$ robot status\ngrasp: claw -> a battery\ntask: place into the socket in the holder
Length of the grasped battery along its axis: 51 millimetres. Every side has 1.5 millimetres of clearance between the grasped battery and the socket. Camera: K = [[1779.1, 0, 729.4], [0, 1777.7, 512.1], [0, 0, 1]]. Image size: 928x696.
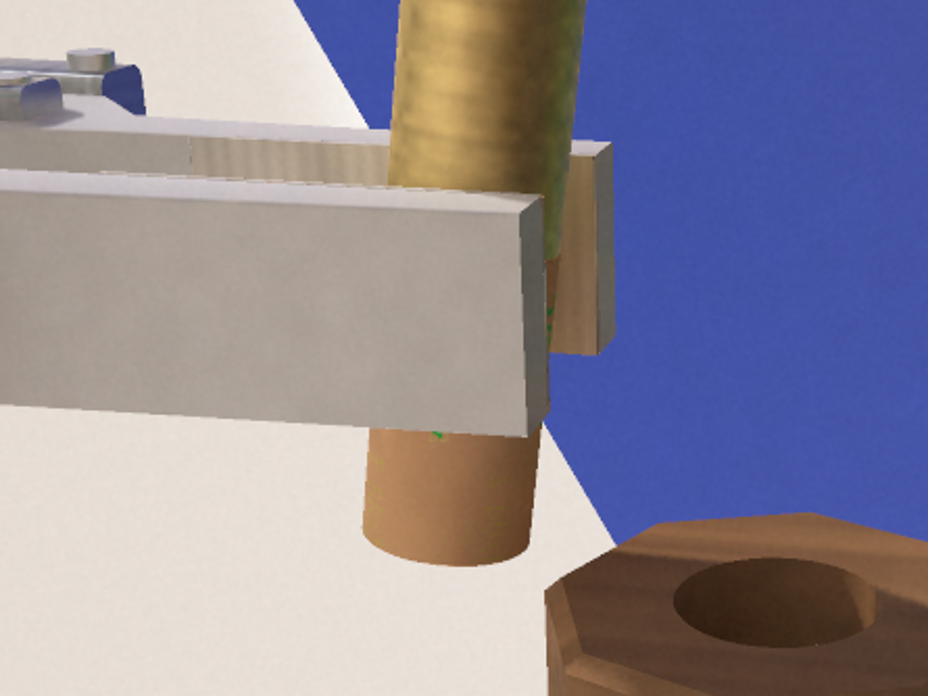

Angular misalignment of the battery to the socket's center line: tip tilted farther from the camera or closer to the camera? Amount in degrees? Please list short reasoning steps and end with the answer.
If it were straight, the battery would be seen about 67° from end-on
It's seen about 69° from end-on
Its back end leans 69 - 67 = 2° farther from the camera, so its tip points closer to the camera
Final answer: 2 deg closer
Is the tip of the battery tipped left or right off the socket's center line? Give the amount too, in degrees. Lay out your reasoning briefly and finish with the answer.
Tip at (446, 538)
30 mm back along its center line: (477, 192)
If it were straight, that would be at (426, 192)
The difference has a component of 48.8 px right
At about 12.59 px/mm, that's 48.8 / 12.59 = 3.9 mm
Its back end leans asin(3.9 / 30) = 7° that way, so its tip points left
Final answer: 7 deg left
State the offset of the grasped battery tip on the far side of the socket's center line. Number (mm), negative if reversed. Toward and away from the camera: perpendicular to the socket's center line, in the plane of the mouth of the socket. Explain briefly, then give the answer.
Tip at (446, 538), socket at (777, 600)
Gap along the axis ≈ 1.9 mm
Pushed straight in, it lands at (447, 557)
Its miss has a component of 49.3 px farther from the camera
Scale that way ≈ 4.98 px/mm
Offset = 49.3 / 4.98 = 9.9 mm
Final answer: 9.9
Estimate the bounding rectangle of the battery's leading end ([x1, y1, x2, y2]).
[362, 509, 528, 569]
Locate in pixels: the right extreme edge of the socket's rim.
(880, 598)
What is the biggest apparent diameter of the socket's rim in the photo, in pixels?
208
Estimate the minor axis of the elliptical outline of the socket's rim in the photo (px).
90
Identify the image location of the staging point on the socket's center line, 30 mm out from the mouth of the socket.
(785, 243)
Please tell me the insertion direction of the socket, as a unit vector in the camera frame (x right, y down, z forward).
[-0.01, 0.92, 0.39]
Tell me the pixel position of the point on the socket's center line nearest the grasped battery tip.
(777, 579)
